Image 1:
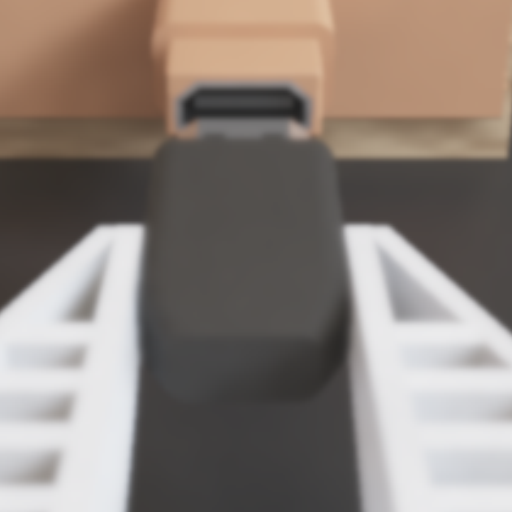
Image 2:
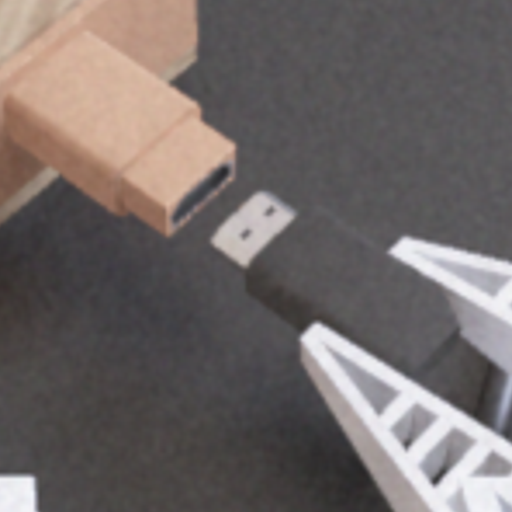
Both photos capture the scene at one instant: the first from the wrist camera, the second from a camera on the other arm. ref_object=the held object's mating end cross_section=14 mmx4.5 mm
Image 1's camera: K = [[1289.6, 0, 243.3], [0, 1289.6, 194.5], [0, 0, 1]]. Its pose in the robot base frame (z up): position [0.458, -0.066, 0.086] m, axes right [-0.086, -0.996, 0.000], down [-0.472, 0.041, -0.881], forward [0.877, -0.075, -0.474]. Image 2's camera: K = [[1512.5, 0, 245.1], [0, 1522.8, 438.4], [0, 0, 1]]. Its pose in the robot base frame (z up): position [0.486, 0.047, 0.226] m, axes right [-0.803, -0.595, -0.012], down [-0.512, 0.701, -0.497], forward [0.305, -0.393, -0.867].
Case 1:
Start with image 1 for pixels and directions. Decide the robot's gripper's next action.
It's lined up and straight, so push it straight in.
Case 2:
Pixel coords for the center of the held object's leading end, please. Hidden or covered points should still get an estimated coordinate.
x=243, y=137
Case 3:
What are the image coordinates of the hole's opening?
x=243, y=105
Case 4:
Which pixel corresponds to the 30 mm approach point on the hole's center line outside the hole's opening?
x=243, y=238
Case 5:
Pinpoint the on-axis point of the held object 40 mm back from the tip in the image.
x=243, y=357
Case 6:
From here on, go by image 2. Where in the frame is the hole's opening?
x=201, y=191
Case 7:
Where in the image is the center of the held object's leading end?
x=238, y=217
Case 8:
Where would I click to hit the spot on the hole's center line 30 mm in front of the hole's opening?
x=339, y=287
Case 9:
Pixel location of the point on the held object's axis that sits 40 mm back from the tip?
x=428, y=352
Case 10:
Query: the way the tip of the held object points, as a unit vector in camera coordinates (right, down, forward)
[-0.75, -0.57, 0.33]
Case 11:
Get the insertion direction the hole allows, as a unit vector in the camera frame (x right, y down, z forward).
[-0.75, -0.57, 0.34]
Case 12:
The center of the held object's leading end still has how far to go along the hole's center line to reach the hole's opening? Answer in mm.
8.3 mm
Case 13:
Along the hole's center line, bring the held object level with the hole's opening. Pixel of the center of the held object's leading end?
x=201, y=191
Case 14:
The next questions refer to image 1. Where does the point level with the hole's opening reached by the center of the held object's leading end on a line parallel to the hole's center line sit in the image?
x=243, y=105
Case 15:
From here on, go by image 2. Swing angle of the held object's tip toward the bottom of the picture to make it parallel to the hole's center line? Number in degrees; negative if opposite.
0
